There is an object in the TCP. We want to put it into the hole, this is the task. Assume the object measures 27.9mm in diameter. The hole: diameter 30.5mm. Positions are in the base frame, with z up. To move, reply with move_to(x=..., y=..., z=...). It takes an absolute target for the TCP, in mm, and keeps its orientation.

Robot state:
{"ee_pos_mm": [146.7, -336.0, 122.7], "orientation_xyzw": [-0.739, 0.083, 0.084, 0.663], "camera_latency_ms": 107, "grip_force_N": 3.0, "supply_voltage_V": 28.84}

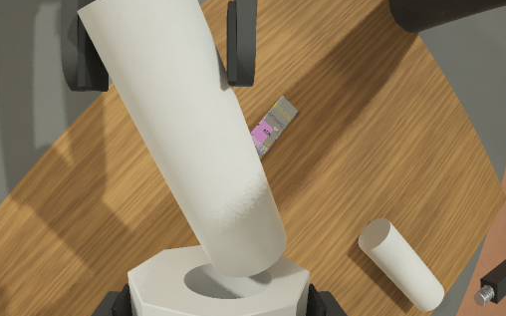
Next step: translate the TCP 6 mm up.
move_to(x=146.7, y=-336.0, z=128.7)
